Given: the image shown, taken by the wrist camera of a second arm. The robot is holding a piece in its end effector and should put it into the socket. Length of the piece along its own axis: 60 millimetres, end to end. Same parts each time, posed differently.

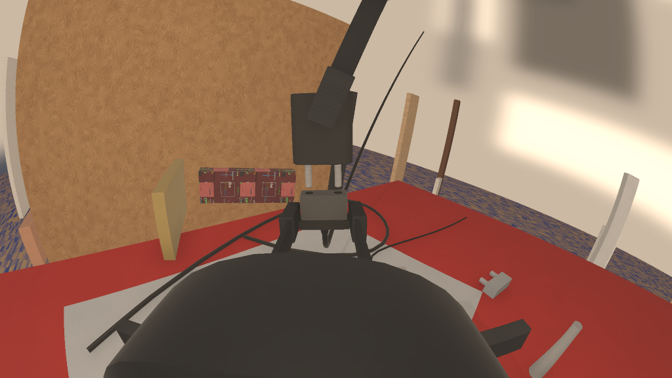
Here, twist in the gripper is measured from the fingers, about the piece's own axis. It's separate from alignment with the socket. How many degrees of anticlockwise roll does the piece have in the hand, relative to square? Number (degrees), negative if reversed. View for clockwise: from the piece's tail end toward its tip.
0
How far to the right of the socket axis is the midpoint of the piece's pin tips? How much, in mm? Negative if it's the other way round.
0.0
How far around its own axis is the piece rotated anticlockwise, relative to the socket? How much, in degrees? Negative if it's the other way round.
0
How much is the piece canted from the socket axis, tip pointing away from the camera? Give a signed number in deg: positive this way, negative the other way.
0
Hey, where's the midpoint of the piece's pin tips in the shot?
(323, 186)
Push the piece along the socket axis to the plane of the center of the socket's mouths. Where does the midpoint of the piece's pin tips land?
(323, 192)

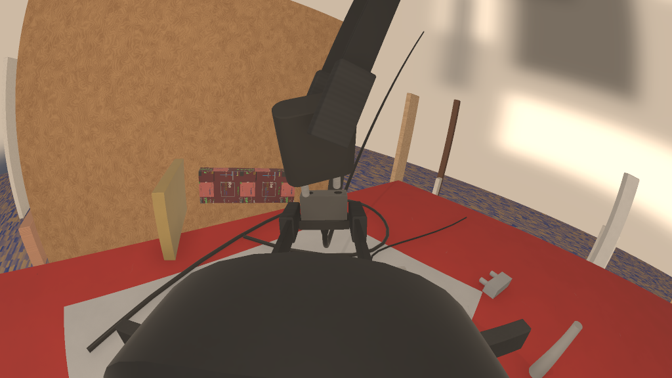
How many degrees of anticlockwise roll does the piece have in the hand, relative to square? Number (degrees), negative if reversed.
-3
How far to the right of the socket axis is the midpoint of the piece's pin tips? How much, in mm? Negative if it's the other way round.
-1.3
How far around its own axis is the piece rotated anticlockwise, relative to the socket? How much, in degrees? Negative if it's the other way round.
17
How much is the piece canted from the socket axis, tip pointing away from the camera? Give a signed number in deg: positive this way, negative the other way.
31
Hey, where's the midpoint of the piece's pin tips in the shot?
(321, 190)
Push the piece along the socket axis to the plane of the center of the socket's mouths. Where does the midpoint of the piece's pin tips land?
(321, 201)

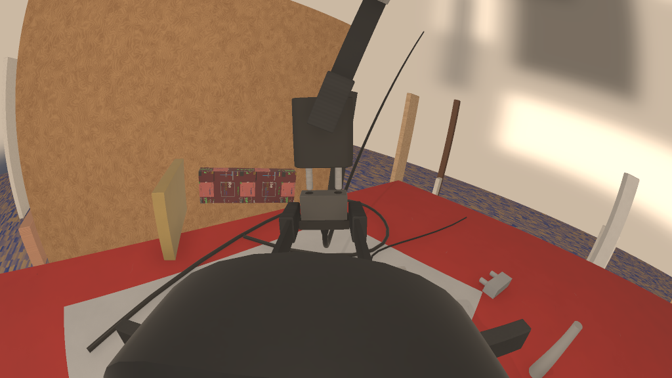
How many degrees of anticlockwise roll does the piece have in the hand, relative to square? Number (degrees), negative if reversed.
0
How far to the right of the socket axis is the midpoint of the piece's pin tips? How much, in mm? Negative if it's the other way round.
0.4
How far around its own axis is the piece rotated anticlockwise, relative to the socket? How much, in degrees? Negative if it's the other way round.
0
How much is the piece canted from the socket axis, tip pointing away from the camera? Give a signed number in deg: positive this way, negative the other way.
0
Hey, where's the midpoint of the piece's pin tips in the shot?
(324, 189)
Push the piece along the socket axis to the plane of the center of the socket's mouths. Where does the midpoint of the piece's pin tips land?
(324, 191)

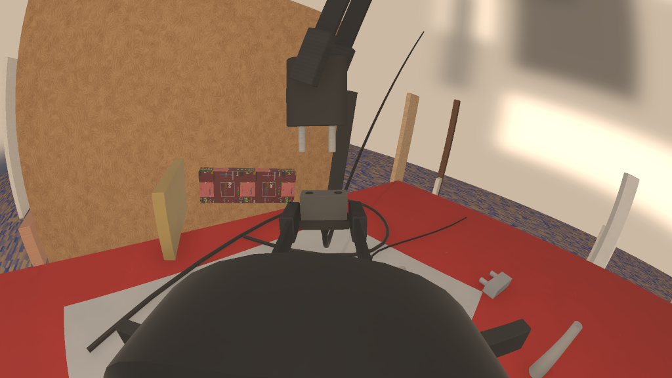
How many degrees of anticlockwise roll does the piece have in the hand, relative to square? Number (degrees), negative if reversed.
18
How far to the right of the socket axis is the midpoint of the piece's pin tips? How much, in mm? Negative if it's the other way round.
-3.6
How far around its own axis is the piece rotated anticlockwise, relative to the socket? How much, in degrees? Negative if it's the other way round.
-8
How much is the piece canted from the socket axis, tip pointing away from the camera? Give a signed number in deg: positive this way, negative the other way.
-6
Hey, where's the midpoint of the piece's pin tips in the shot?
(316, 152)
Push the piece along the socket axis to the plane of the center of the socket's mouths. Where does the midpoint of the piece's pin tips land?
(318, 193)

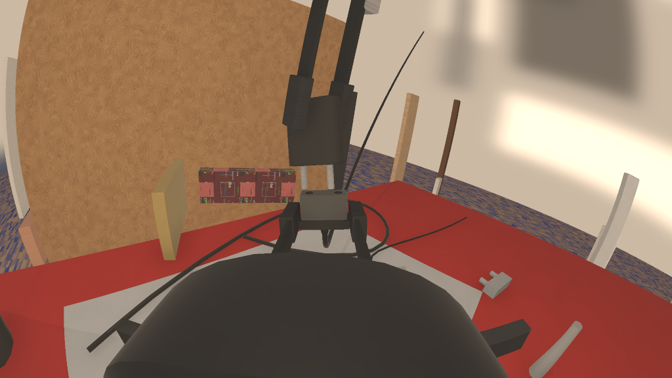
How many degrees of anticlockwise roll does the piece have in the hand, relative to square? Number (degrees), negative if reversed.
30
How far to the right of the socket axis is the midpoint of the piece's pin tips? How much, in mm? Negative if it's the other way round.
-3.8
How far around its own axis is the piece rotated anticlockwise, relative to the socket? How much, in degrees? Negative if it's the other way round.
-21
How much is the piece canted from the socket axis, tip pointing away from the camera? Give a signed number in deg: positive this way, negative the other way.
-12
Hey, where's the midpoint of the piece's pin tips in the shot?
(317, 189)
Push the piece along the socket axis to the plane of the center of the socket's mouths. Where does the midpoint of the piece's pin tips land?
(317, 191)

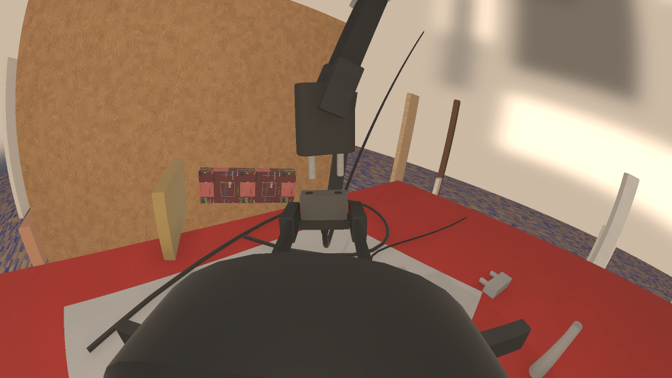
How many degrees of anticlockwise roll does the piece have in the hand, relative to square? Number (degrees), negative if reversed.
0
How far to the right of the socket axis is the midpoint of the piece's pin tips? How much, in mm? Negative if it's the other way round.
2.3
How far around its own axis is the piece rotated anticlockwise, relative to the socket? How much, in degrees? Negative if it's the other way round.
19
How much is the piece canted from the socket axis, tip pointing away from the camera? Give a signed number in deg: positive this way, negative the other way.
0
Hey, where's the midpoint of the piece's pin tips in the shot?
(326, 177)
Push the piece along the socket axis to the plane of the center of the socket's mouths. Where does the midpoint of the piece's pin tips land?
(327, 192)

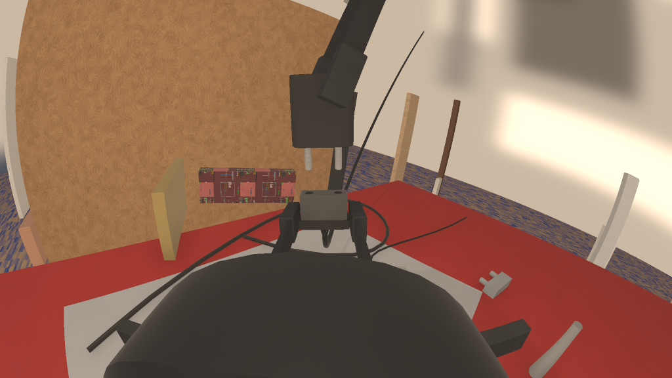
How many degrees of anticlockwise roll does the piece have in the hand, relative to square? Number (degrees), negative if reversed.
-21
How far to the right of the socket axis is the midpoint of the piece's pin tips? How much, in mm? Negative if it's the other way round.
0.3
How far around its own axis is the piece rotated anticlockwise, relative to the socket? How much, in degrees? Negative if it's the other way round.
1
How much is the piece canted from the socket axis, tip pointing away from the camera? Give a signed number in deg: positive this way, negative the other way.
6
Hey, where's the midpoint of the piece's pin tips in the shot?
(323, 169)
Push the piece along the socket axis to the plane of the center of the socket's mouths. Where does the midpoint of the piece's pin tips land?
(324, 192)

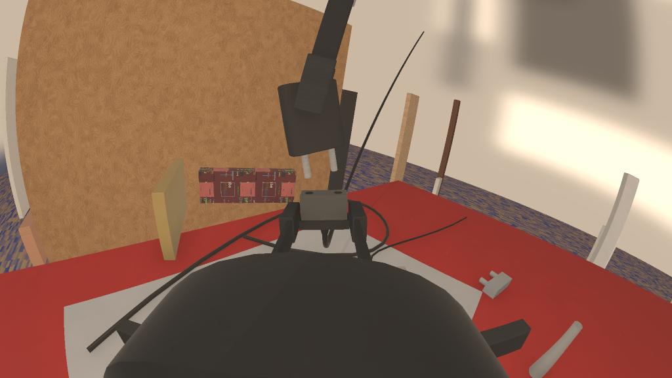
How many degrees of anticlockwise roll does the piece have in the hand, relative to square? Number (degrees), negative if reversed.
27
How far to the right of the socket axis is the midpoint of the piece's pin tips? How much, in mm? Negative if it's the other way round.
-1.0
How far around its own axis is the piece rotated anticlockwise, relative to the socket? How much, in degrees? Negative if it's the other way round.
27
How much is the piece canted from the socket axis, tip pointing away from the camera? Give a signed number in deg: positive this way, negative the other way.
-1
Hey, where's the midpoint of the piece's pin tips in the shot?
(321, 174)
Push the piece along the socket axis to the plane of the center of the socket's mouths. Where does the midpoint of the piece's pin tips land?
(322, 191)
